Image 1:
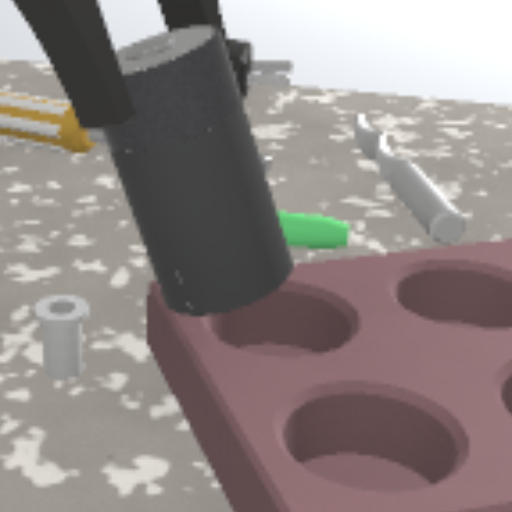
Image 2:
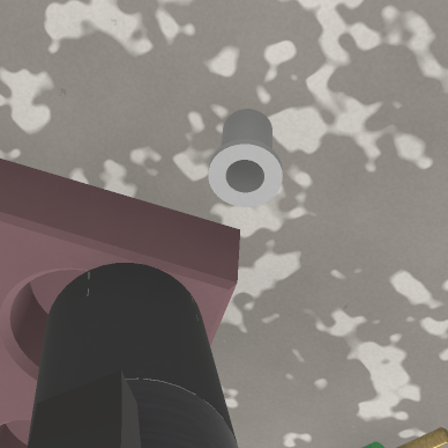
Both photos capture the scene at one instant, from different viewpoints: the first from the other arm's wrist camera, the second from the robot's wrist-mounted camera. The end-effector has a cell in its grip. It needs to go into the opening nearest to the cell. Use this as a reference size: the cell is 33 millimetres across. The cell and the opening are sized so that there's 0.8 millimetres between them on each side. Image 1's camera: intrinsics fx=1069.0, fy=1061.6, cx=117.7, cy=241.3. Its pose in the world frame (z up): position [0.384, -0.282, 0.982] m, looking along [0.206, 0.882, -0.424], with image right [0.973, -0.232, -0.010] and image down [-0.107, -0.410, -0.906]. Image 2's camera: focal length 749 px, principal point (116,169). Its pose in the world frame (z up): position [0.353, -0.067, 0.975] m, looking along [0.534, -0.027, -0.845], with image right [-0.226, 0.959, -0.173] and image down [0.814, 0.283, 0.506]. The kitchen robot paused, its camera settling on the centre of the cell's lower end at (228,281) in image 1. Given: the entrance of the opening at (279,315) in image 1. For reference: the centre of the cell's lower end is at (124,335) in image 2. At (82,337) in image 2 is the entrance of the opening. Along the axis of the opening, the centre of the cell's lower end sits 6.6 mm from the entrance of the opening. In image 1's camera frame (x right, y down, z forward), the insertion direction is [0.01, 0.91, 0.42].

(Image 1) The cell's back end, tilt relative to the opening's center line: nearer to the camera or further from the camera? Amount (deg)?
0°
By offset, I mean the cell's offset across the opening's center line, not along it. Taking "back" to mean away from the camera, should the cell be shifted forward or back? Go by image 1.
forward
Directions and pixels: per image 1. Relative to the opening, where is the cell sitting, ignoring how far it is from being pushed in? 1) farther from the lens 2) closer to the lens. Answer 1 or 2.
1
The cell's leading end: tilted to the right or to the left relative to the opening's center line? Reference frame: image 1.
right
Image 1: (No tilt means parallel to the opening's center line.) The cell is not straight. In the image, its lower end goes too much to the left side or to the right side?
right
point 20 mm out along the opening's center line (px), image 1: (284,242)
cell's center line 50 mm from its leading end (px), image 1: (165,95)
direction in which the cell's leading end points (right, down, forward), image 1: [0.33, 0.88, 0.36]
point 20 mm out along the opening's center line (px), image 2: (61,406)
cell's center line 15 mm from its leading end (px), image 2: (126,374)
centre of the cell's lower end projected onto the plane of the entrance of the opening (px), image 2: (129,314)
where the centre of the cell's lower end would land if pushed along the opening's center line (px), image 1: (227,305)
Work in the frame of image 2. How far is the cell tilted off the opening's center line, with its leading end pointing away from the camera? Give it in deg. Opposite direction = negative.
17
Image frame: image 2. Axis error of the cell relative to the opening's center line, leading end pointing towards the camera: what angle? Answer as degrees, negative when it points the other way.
-17
